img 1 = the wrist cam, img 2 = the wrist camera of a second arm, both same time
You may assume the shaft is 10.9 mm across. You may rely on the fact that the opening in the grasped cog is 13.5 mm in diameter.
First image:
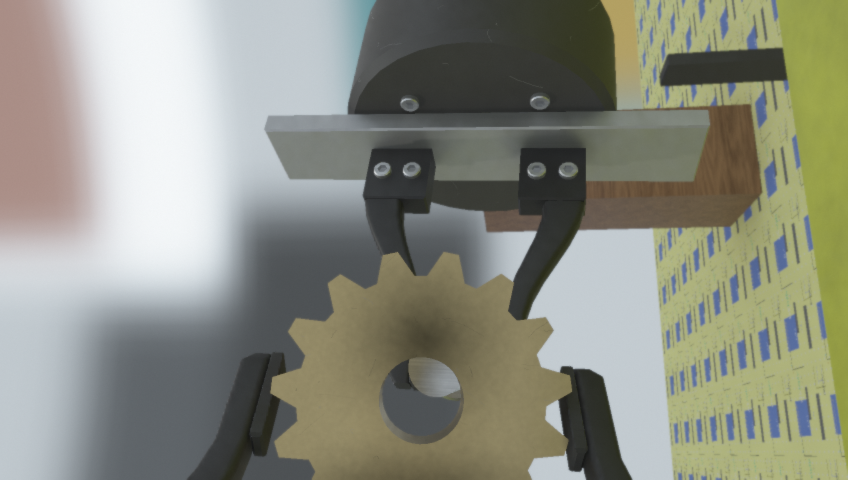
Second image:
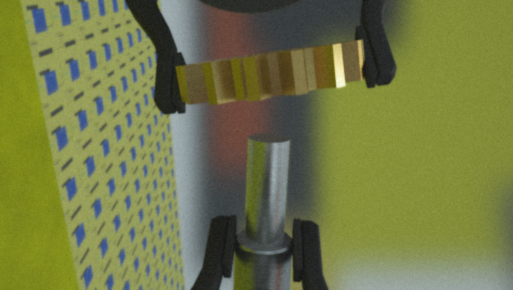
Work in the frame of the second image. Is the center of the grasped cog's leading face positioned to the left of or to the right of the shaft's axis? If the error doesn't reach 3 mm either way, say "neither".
neither
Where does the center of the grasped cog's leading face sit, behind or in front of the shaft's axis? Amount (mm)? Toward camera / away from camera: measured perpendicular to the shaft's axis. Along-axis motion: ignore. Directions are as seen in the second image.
4.4 mm behind
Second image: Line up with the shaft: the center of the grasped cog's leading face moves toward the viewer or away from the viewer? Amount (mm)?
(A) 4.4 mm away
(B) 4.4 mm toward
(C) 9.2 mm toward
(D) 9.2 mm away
B
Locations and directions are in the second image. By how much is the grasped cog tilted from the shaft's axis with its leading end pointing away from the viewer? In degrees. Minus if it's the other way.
-1
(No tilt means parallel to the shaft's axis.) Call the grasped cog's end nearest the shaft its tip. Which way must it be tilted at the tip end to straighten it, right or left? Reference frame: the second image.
left
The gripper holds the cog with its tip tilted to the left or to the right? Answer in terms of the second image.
The tip is tilted to the right.
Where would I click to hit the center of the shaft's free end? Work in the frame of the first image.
[436, 367]
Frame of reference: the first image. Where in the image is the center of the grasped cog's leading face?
[421, 395]
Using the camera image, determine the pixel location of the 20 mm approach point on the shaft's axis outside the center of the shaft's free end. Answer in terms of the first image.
[416, 370]
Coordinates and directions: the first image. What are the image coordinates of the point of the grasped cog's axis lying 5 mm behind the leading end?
[421, 398]
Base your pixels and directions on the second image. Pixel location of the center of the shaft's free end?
[269, 138]
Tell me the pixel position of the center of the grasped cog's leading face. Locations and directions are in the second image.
[272, 87]
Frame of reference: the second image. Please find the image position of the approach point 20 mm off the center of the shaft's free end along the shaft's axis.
[273, 59]
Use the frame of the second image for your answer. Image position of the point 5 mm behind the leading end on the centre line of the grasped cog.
[270, 68]
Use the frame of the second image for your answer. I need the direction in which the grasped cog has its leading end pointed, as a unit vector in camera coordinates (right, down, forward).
[0.14, 0.97, 0.22]
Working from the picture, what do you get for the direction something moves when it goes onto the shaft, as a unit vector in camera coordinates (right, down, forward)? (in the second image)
[-0.04, 0.97, 0.24]
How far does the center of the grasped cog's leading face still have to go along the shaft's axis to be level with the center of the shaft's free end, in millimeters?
12.6 mm
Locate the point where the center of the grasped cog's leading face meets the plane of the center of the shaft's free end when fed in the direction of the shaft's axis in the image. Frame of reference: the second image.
[270, 134]
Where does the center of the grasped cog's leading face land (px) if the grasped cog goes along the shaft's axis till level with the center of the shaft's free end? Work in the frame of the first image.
[433, 391]
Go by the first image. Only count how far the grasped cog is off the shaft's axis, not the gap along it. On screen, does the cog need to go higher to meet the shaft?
Yes
